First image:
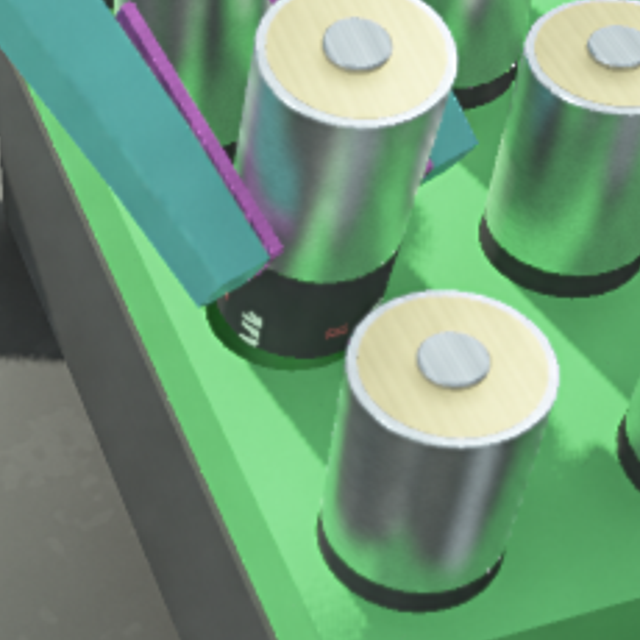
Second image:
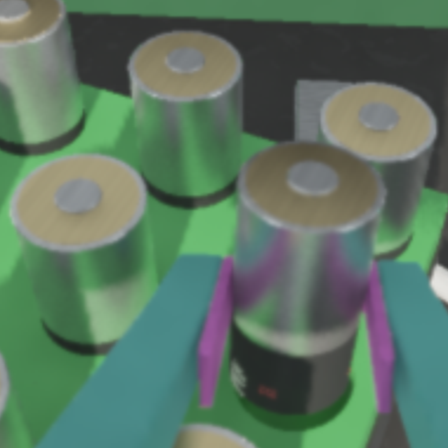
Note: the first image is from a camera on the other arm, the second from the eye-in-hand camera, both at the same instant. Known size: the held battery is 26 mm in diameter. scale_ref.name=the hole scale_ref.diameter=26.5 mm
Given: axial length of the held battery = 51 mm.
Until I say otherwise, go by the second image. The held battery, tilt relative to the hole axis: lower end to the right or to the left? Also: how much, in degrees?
Left, 1 degree

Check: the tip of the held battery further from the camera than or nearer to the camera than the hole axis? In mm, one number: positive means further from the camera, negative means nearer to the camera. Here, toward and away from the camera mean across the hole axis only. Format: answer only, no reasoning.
0.3

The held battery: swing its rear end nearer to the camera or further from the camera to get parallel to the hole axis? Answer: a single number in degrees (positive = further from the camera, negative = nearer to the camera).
-8

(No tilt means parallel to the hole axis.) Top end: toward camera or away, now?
away

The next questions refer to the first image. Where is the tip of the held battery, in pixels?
(297, 291)

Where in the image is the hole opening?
(289, 307)

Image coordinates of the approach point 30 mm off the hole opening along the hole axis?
(306, 158)

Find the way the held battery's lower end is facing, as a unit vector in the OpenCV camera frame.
[-0.01, 0.44, 0.90]

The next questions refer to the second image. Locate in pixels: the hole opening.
(293, 375)

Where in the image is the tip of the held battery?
(289, 366)

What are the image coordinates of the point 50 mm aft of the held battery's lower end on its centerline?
(312, 182)

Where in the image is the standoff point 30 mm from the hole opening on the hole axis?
(301, 292)

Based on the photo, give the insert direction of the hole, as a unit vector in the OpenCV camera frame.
[-0.06, 0.67, 0.74]

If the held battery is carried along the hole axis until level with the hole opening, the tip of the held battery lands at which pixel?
(289, 374)

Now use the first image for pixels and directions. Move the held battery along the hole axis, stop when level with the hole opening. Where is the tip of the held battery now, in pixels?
(295, 306)

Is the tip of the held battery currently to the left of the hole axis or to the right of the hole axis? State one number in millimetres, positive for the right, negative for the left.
1.0

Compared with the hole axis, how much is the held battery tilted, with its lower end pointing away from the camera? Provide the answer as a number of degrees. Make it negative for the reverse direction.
7
